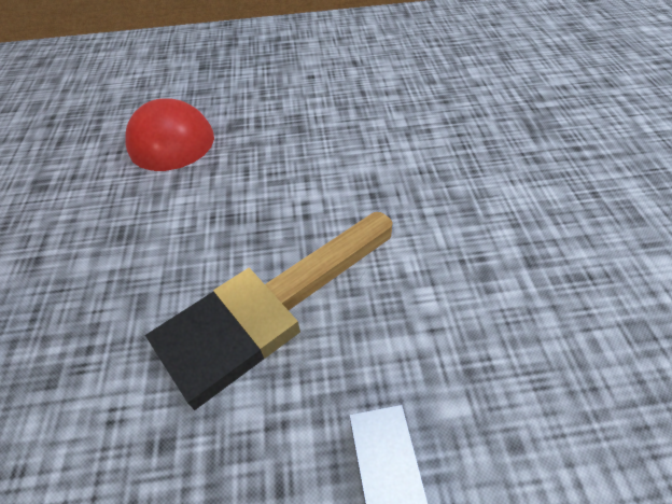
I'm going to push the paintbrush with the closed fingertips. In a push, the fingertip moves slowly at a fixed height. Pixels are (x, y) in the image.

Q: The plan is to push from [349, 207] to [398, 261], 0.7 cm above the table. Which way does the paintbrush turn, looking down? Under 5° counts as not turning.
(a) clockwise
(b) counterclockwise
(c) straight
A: a
